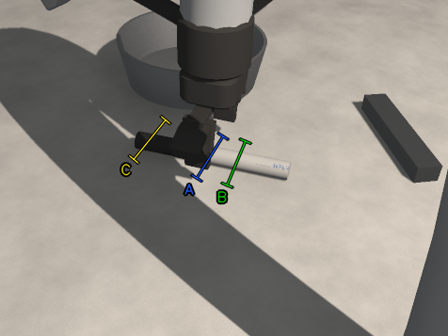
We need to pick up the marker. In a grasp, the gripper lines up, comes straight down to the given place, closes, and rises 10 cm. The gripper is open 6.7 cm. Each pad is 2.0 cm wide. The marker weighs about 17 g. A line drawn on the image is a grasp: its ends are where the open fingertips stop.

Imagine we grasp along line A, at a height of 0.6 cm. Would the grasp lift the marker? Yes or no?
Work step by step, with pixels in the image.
Open fingertips: [196, 178] and [223, 136]
Way in: clear.
The fingers overlap it by 1.0 cm from their tips.
Width at the pads: 1.6 cm
Once gripped, the pads press on it head-on.
Weight: about 17 g
Center of mass: [211, 154], 0.1 cm horizontally from the middle of where it's gripped
The pads can hold that.
Answer: Yes
